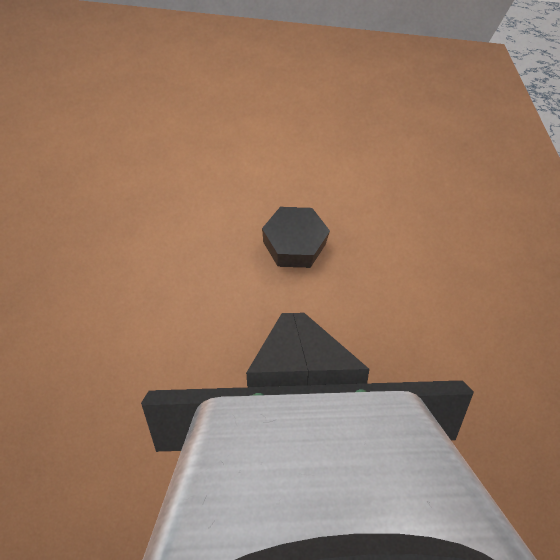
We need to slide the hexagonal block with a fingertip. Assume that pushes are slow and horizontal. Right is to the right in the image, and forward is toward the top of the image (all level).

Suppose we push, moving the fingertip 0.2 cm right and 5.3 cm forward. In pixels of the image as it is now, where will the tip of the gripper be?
[294, 248]

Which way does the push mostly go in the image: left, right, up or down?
up

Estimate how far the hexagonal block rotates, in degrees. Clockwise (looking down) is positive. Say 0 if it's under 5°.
0
